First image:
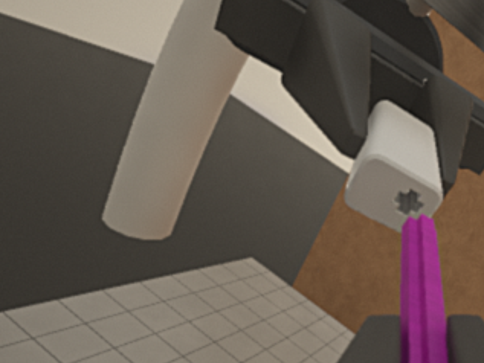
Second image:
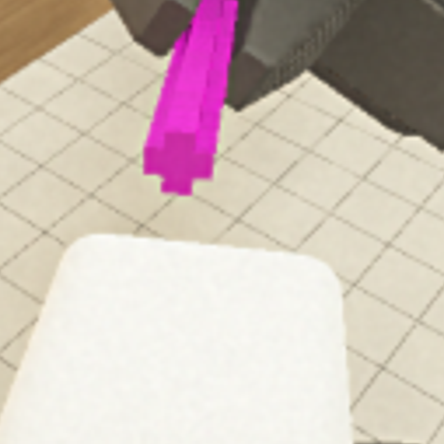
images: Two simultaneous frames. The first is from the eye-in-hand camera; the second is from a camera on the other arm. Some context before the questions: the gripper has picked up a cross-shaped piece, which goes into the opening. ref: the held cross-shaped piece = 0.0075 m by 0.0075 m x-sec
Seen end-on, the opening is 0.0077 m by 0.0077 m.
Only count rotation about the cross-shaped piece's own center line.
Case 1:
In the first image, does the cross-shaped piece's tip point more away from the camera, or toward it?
Away
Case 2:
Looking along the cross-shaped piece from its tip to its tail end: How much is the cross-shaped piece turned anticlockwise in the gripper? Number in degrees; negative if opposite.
31
